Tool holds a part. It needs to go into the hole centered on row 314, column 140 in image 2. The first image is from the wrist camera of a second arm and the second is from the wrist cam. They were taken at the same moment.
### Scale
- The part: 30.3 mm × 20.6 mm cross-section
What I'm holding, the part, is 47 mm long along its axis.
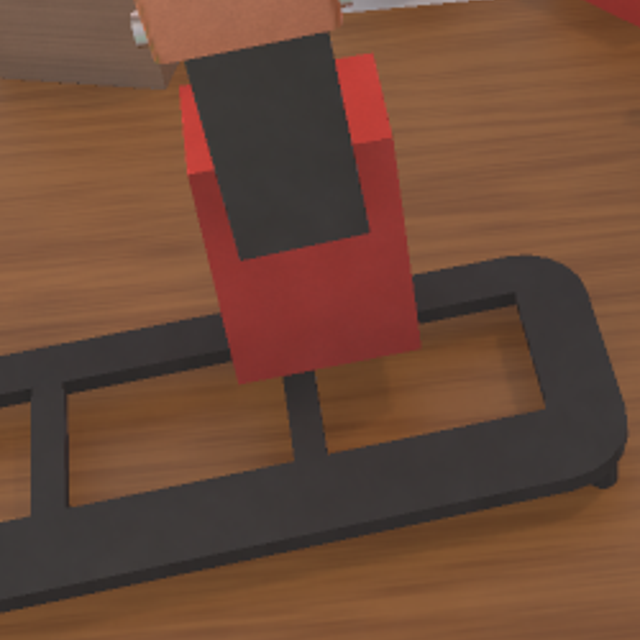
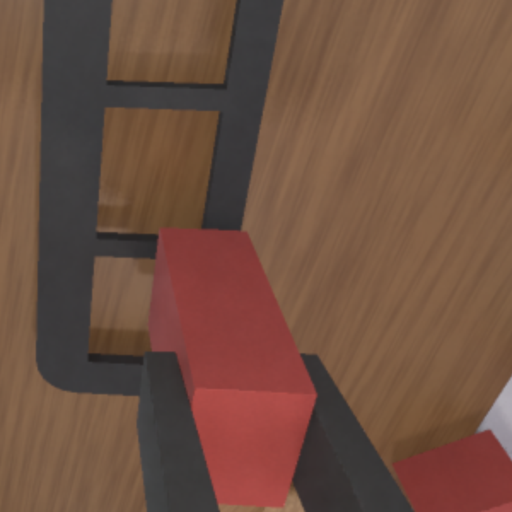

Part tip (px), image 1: (323, 321)
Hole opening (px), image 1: (425, 369)
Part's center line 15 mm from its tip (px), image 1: (311, 259)
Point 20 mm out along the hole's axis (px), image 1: (412, 287)
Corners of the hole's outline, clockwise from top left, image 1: (307, 333), (514, 292), (548, 408), (327, 454)
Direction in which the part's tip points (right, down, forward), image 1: [0.05, 0.76, 0.65]
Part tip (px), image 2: (195, 279)
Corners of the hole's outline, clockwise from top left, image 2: (94, 256), (199, 261), (183, 367), (87, 361)
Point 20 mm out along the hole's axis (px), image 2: (149, 373)
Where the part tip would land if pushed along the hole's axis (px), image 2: (192, 270)
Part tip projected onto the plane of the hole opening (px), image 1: (325, 336)
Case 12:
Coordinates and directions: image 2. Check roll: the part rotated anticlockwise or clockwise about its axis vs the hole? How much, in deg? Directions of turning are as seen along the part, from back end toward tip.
0°
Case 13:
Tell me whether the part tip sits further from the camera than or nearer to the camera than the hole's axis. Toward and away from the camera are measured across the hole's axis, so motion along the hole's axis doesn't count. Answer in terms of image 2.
Nearer
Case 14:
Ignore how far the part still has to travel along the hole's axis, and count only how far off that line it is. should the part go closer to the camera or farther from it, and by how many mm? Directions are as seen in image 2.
farther from the camera, 11.6 mm
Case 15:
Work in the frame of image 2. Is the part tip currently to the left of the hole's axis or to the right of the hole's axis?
Right
